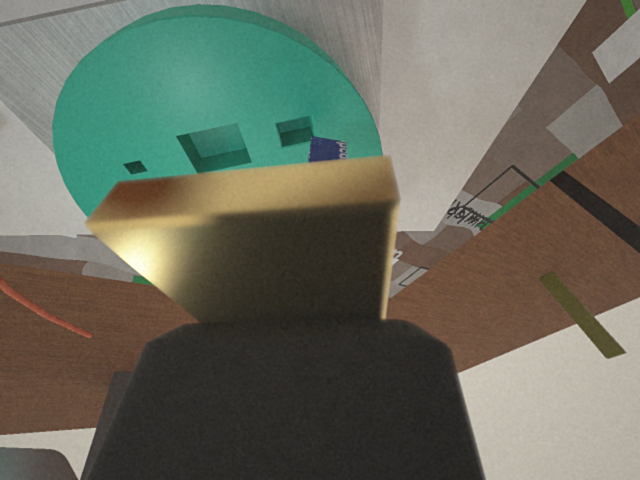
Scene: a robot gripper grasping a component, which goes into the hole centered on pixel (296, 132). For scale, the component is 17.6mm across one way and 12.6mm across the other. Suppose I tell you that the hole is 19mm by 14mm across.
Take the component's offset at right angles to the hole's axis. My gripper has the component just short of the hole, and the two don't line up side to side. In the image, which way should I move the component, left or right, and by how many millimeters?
Left, 12.8 mm
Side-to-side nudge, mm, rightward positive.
-12.8 mm
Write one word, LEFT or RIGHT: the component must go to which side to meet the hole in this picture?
LEFT
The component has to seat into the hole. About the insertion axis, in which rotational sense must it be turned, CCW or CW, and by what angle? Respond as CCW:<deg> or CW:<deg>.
CCW:17.0
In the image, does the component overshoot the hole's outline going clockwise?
Yes.
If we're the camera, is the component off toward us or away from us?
away from us
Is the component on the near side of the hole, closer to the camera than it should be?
No
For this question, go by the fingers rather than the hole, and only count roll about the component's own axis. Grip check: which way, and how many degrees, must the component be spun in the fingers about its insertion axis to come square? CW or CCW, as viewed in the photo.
CCW 17.0°
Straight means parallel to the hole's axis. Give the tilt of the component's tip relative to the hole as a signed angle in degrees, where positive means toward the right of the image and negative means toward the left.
+11.9°
